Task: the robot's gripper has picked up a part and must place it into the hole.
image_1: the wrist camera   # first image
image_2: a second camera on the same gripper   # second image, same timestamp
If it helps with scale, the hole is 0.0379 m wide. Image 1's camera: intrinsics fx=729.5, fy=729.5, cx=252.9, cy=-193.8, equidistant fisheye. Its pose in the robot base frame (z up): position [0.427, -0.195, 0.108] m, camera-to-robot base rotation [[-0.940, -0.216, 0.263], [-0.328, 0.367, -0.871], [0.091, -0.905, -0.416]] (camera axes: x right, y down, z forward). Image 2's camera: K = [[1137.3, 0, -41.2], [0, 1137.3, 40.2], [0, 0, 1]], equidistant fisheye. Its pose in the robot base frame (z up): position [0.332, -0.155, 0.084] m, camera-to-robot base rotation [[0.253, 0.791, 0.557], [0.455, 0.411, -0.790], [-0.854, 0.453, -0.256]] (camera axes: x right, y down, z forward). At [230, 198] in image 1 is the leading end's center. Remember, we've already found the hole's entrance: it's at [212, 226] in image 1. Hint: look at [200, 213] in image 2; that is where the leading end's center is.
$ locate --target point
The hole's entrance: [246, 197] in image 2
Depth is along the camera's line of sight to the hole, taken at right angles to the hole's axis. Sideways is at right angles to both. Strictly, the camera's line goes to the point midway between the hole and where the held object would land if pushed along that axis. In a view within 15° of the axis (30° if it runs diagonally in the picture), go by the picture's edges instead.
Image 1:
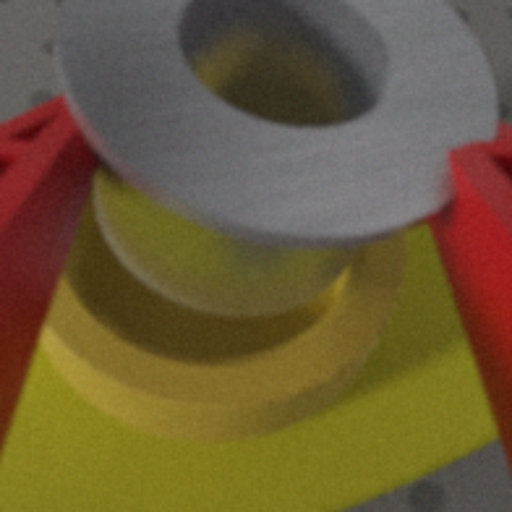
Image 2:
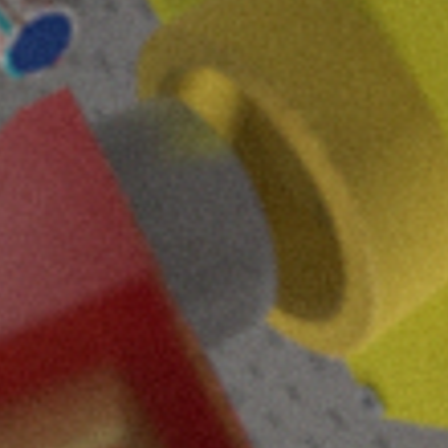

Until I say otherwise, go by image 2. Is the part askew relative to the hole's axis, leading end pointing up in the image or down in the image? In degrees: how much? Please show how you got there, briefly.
Leading end at [200, 213]
10 mm back along its center line: [136, 242]
If it were straight, that would be at [140, 251]
The difference has a component of 9.2 px up in the image
At about 7.59 px/mm, that's 9.2 / 7.59 = 1.2 mm
Its rear end leans asin(1.2 / 10) = 7° that way, so its leading end points down in the image
Answer: 7° down

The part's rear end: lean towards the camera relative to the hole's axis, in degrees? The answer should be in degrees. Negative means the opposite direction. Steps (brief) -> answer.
Leading end at [200, 213]
10 mm back along its center line: [136, 242]
If it were straight, that would be at [140, 251]
The difference has a component of 1.4 px towards the camera
At about 2.3 px/mm, that's 1.4 / 2.3 = 0.6 mm
Its rear end leans asin(0.6 / 10) = 3° that way, so its leading end points away from the camera
Answer: 3

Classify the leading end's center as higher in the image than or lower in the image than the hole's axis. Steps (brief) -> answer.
Leading end at [200, 213], hole at [246, 197]
Gap along the axis ≈ 7.3 mm
Pushed straight in, it lands at [242, 186]
Its miss has a component of 11.2 px up in the image
Scale that way ≈ 7.28 px/mm
Offset = 11.2 / 7.28 = 1.5 mm
Answer: higher

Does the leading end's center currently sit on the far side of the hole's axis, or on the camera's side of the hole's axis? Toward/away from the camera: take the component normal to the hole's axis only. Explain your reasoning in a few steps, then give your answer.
Image 2: leading end at [200, 213], hole at [246, 197]
Image 1: leading end at [230, 198], hole at [212, 226]
Let g be the gap along the axis, d the offset away from image 2's camera, and s the offset downward in image 2
s ≈ -1.5 mm
In image 2 it looks 6.3 mm out along the axis: 0.92 g + 0.4 d = 6.3
In image 1 it looks 1.8 mm across the axis (right is positive): -0.55 d - 0.84 s = 1.8
Solving: g = 7.3 mm, d = -1.0 mm
Answer: camera's side
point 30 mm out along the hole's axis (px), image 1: [228, 75]
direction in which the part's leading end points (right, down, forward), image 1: [-0.22, 0.89, 0.40]
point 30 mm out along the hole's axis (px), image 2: [63, 312]
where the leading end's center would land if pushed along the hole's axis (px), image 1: [226, 228]
